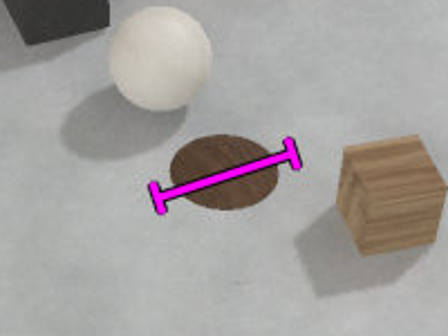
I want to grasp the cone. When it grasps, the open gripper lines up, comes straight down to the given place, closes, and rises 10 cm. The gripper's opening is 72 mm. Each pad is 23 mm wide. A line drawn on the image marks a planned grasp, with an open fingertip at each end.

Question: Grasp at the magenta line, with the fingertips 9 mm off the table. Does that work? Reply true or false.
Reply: false
